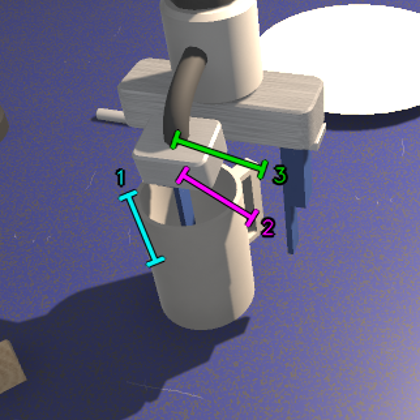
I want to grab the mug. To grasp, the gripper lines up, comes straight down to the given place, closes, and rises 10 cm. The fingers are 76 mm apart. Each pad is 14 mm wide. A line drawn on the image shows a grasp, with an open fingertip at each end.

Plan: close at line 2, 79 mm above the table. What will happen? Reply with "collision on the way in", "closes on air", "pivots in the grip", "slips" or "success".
success
